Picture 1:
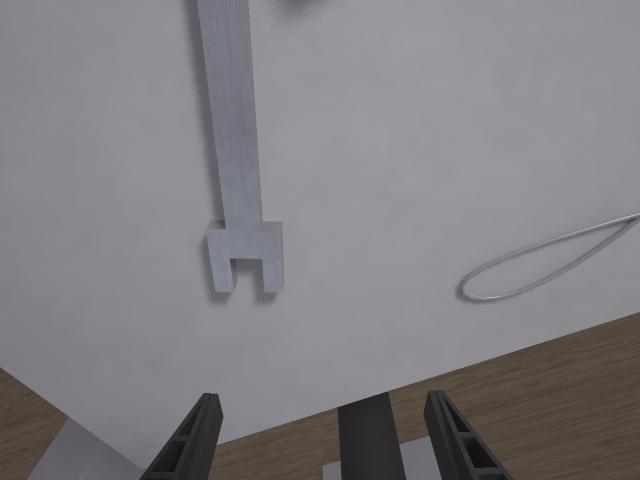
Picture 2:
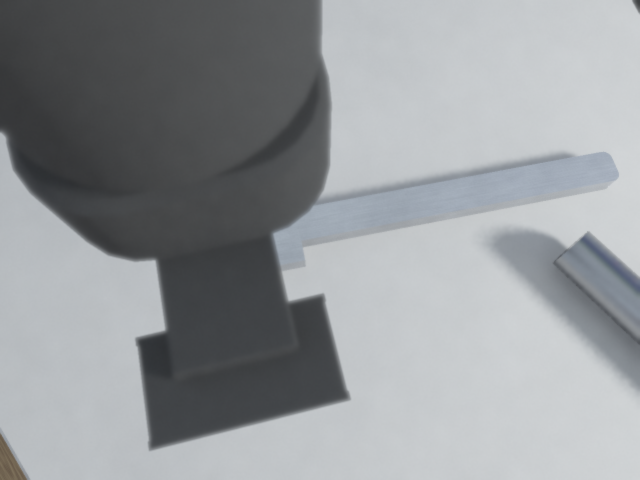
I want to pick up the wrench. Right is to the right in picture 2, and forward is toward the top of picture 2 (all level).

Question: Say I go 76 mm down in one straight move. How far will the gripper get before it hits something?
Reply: All the way
